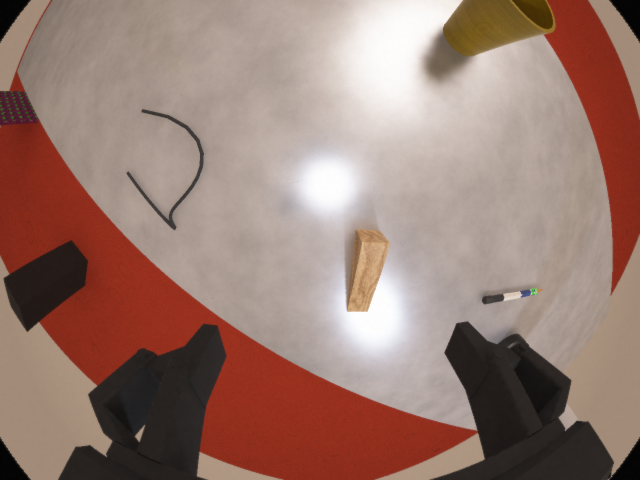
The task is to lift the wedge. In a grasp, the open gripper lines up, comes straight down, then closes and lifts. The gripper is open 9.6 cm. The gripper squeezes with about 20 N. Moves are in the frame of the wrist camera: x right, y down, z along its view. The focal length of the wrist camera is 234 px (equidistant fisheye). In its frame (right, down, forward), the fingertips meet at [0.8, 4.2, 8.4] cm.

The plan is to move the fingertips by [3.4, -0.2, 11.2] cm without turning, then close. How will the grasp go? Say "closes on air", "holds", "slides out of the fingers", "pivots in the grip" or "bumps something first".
closes on air

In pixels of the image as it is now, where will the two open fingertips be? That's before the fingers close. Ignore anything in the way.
[313, 287] and [419, 285]

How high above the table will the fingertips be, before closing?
3.1 cm
